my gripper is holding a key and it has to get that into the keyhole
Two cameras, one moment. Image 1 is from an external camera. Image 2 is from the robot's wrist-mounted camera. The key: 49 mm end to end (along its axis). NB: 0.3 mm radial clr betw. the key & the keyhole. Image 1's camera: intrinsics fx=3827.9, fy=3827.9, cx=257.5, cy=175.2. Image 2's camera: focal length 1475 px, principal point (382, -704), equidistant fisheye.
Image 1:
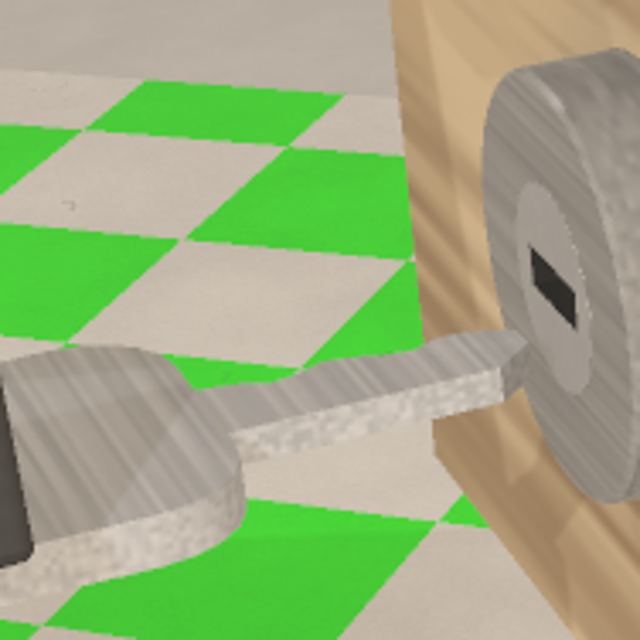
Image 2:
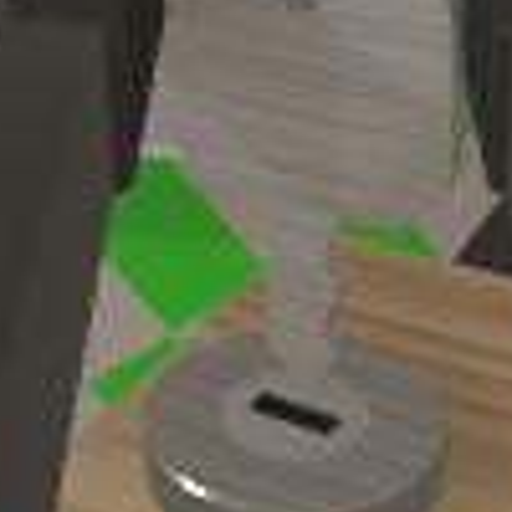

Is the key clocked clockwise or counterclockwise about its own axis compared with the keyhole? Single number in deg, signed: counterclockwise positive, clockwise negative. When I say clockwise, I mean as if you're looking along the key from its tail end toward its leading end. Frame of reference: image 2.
2

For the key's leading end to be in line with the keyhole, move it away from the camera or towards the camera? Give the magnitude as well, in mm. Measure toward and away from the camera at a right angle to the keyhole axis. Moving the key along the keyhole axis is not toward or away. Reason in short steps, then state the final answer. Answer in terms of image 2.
Image 2: leading end at (312, 373), keyhole at (295, 414)
Image 1: leading end at (524, 352), keyhole at (553, 287)
Let g be the gap along the axis, d the offset away from image 2's camera, and s the offset to the right in image 2
s ≈ 1.6 mm
In image 2 it looks 4.2 mm out along the axis: 0.74 g + 0.67 d = 4.2
In image 1 it looks 3.7 mm across the axis (down is positive): 1.0 d + 0.05 s = 3.7
Solving: g = 2.4 mm, d = 3.6 mm
Answer: 3.6 mm towards

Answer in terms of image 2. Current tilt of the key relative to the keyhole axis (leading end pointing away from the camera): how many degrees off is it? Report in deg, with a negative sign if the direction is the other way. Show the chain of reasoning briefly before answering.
If it were straight, the key would be seen about 50° from end-on
It's seen about 50° from end-on
Its tail end leans 50 - 50 = 0°
Answer: 0

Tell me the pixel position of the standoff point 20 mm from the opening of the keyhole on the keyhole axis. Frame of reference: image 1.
(255, 352)

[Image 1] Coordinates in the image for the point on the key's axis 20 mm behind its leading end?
(228, 423)

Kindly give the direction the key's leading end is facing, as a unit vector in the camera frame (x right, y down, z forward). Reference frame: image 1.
[0.95, -0.21, 0.23]

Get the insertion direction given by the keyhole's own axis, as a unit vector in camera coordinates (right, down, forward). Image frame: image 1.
[0.96, -0.20, 0.21]

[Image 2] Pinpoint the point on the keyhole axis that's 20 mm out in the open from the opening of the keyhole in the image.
(295, 255)

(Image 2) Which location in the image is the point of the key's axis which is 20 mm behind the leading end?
(309, 211)

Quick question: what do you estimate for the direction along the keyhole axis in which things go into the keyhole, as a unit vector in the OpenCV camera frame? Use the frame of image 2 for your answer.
[-0.02, 1.00, -0.02]

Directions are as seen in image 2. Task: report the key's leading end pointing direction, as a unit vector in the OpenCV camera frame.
[0.00, 1.00, -0.04]

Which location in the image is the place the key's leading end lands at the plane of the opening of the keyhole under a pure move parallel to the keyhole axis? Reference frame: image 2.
(312, 391)

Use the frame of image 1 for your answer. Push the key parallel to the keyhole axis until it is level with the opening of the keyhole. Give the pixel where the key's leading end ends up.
(560, 344)

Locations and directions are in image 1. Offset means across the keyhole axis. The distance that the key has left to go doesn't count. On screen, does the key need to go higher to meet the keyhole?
Yes

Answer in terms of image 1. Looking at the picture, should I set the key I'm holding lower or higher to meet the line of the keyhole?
higher

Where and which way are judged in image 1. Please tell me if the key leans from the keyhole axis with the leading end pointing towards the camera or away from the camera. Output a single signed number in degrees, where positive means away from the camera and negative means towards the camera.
1
